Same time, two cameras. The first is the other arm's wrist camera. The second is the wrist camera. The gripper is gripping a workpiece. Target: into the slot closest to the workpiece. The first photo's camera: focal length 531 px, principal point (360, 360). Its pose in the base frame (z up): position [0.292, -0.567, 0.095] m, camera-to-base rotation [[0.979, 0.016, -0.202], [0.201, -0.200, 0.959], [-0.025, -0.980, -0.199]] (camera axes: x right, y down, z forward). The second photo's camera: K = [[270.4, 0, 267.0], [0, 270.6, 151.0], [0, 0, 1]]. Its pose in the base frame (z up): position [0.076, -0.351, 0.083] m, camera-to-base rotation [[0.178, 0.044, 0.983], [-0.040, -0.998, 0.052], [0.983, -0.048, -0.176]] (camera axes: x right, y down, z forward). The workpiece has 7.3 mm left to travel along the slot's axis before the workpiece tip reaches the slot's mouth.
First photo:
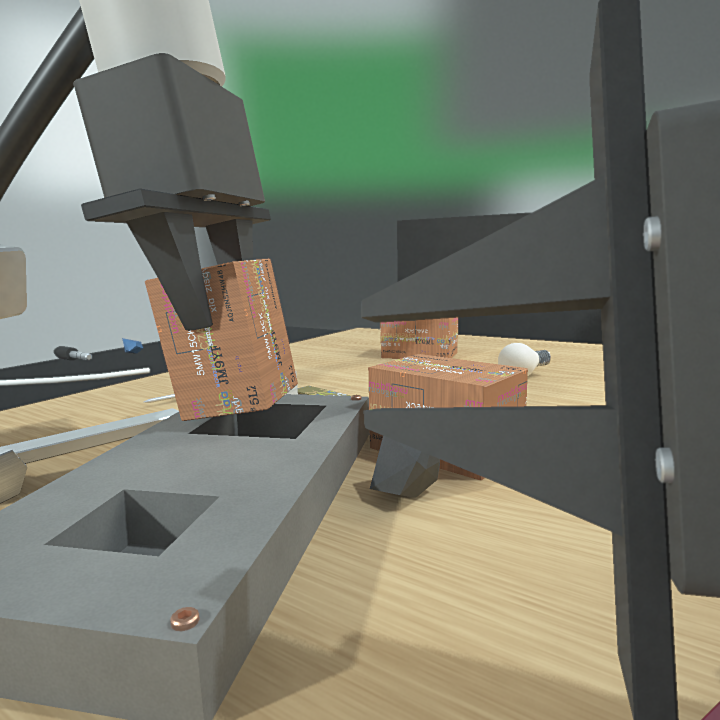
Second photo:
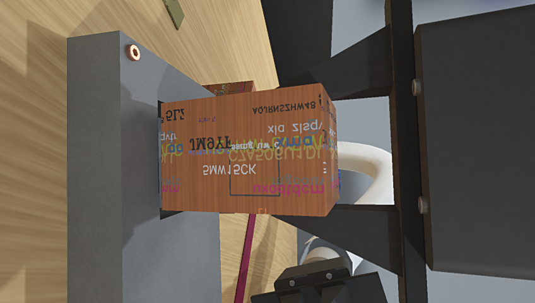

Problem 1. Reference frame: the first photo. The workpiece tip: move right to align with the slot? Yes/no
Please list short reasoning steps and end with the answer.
Leading end at (243, 402), slot at (262, 418)
Gap along the axis ≈ 7.3 mm
Pushed straight in, it lands at (244, 417)
Its miss has a component of 17.7 px left
Scale that way ≈ 2.21 px/mm
Offset = 17.7 / 2.21 = 8.0 mm
Final answer: Yes
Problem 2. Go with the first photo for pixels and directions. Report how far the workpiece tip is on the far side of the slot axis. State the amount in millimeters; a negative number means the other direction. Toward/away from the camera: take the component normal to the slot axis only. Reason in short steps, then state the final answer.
The first photo: leading end at (243, 402), slot at (262, 418)
The second photo: leading end at (192, 157), slot at (187, 160)
Let g be the gap along the axis, d the offset away from the first photo's camera, and s the offset to the right in the first photo
s ≈ -8.0 mm
In the first photo it looks 8.3 mm out along the axis: 0.96 g + 0.3 d = 8.3
In the second photo it looks -1.2 mm across the axis (down is positive): -0.93 d - 0.37 s = -1.2
Solving: g = 7.2 mm, d = 4.5 mm
Final answer: 4.5
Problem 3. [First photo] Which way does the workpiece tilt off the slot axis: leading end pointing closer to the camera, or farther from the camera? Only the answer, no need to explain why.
Closer
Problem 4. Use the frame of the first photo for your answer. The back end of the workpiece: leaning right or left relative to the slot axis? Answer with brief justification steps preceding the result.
Leading end at (243, 402)
50 mm back along its center line: (217, 295)
If it were straight, that would be at (235, 293)
The difference has a component of 18.5 px left
At about 2.31 px/mm, that's 18.5 / 2.31 = 8.0 mm
Its back end leans asin(8.0 / 50) = 9° that way, so its leading end points right
Final answer: Left
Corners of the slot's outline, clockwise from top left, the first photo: (187, 433), (235, 402), (326, 405), (295, 439)
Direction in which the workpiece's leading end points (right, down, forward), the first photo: [0.19, 0.97, 0.18]
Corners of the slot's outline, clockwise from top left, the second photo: (157, 99), (205, 119), (207, 202), (159, 220)
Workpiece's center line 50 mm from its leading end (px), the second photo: (300, 152)
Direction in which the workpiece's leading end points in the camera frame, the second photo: [-0.94, 0.04, 0.34]
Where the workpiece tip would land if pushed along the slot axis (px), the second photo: (177, 157)
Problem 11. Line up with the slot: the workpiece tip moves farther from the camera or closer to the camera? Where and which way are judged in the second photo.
Farther
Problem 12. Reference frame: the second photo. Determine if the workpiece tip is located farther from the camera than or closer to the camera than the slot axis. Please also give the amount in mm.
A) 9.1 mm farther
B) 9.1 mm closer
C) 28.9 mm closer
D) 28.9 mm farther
B
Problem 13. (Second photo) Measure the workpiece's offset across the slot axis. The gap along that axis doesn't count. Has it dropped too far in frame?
No
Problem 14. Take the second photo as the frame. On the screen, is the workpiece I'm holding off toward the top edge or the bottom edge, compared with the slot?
top
